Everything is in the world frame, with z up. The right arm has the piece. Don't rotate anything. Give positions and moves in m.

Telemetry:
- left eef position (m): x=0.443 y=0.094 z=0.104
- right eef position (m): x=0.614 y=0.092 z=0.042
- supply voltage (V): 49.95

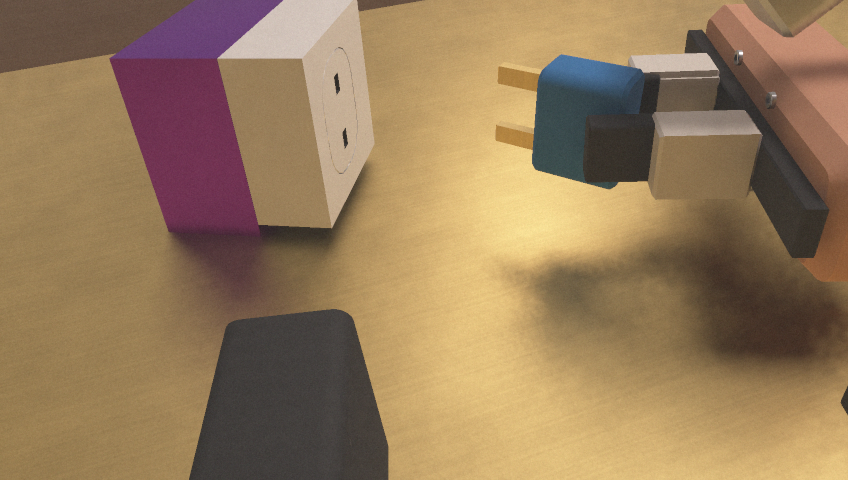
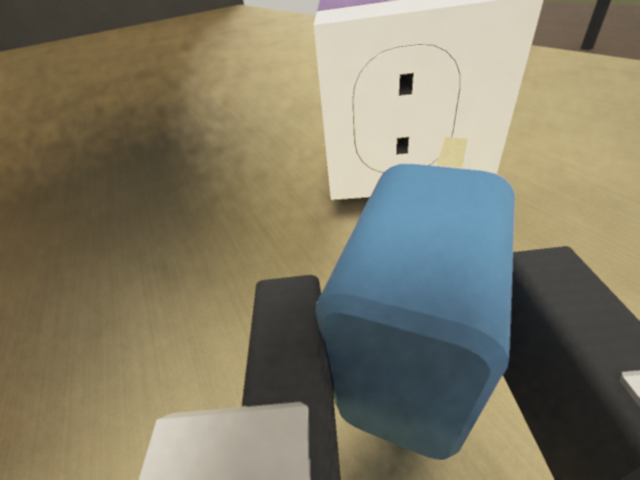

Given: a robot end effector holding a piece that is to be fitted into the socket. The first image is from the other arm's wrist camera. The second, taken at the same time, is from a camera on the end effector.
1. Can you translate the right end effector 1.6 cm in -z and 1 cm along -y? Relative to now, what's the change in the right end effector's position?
x=0.000 y=-0.010 z=-0.016
